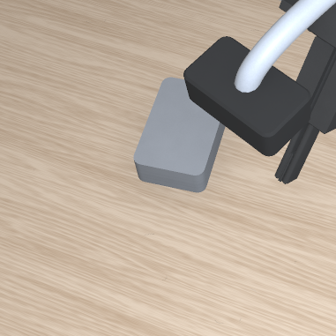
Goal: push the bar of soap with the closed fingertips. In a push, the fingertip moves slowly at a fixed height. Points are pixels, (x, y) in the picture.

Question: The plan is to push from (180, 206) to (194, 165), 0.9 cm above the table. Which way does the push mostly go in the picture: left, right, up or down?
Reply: up

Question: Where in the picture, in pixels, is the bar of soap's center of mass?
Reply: (183, 133)

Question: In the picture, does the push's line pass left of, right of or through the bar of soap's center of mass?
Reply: Right of it

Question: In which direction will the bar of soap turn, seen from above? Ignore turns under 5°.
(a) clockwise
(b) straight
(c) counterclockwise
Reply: c
